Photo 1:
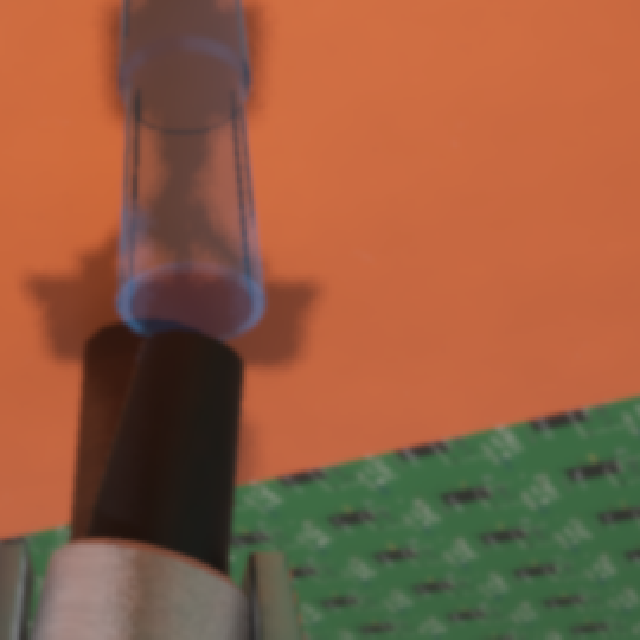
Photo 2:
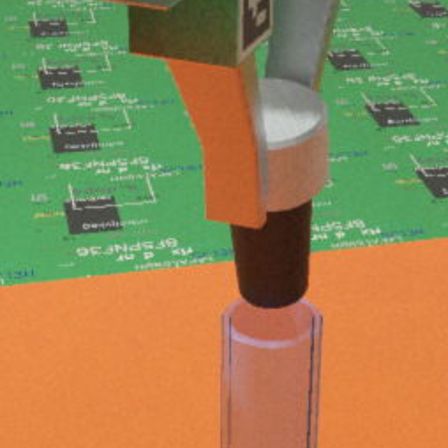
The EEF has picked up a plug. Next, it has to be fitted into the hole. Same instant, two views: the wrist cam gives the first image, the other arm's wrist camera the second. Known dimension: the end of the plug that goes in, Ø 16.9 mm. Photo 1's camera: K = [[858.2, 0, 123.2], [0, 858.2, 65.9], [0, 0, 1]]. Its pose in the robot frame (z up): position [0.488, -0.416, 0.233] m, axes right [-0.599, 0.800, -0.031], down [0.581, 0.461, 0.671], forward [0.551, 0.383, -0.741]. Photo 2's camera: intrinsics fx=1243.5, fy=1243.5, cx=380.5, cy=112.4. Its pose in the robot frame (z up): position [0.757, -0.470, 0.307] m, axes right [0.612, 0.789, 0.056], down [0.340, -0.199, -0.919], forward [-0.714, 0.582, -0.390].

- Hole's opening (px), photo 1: (190, 307)
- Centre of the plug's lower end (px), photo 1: (192, 359)
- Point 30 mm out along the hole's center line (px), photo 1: (197, 528)
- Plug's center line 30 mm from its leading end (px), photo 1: (147, 598)
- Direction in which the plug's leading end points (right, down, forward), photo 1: [0.23, -0.66, 0.72]
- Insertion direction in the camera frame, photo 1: [0.03, -0.67, 0.74]
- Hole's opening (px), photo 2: (272, 317)
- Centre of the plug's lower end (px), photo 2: (273, 284)
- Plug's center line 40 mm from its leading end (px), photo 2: (266, 126)
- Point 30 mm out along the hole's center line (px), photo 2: (275, 190)
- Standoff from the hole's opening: 8 mm
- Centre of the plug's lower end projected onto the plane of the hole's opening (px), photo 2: (272, 317)
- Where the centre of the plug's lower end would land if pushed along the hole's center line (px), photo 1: (190, 308)
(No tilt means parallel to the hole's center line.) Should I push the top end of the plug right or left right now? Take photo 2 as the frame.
Right
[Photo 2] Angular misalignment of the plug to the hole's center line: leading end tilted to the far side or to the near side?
Far side
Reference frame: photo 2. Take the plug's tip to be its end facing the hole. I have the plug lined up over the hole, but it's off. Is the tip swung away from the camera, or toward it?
Away from the camera.
